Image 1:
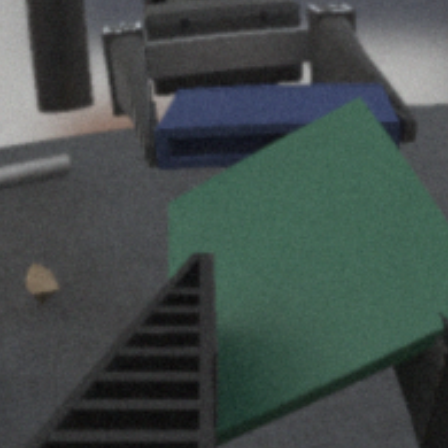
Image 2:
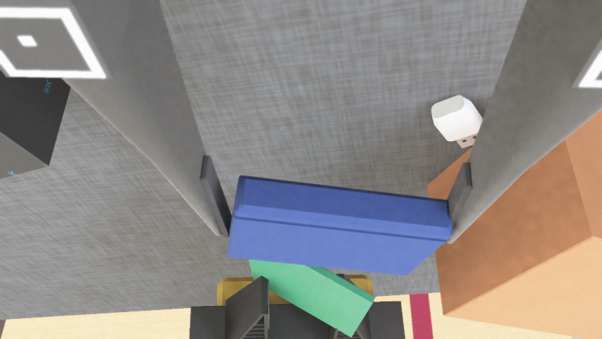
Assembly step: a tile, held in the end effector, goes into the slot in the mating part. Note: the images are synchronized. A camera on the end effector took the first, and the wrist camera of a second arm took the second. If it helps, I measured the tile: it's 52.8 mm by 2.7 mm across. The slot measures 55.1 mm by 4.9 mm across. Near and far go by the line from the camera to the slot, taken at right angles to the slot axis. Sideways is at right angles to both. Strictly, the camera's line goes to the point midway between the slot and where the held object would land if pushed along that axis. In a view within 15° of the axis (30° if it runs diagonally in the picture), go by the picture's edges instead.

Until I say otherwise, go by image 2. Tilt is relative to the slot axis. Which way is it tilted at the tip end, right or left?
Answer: left
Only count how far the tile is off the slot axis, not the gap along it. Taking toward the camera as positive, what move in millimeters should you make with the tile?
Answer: -2.4 mm
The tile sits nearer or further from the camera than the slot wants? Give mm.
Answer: Nearer, 2.4 mm.
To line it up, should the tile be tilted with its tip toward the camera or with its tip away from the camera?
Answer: Tilt it 7° with its tip away from the camera.
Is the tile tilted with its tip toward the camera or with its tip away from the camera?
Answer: It's tilted 7° with its tip toward the camera.
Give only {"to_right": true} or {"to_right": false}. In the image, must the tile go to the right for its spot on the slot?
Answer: {"to_right": true}
